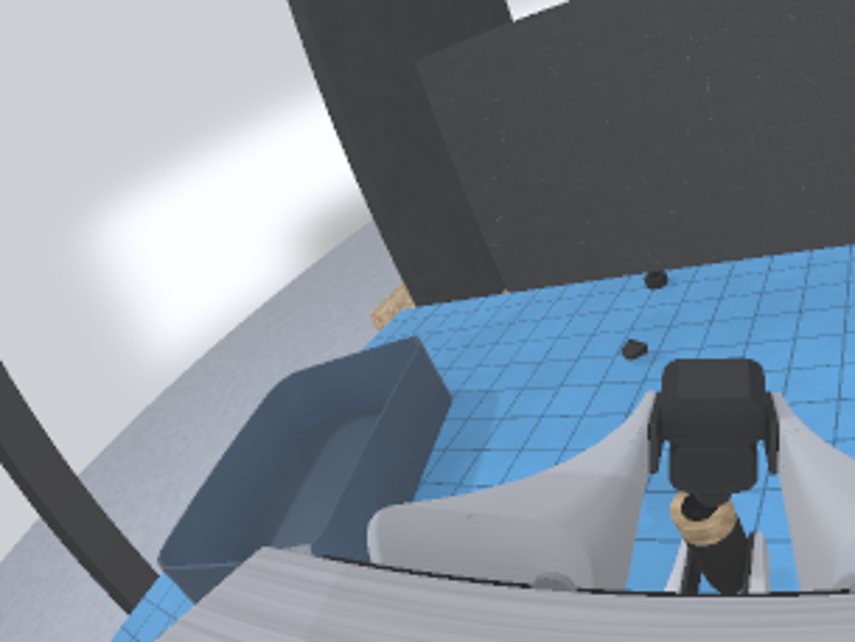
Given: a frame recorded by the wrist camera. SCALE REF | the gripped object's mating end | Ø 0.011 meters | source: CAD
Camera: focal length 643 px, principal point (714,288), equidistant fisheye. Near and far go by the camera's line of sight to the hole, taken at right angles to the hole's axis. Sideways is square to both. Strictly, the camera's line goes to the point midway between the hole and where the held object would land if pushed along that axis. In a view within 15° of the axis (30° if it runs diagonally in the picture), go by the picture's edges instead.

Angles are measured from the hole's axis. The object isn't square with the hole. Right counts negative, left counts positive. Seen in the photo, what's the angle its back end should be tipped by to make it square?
10°
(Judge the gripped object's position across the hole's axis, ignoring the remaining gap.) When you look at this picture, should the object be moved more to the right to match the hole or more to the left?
left
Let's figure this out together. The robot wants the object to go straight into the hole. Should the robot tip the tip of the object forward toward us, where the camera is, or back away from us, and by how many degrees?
Forward toward us, 15 degrees.
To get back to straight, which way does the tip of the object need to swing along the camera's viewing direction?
Toward the camera
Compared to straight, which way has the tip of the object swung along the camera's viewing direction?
Away from the camera
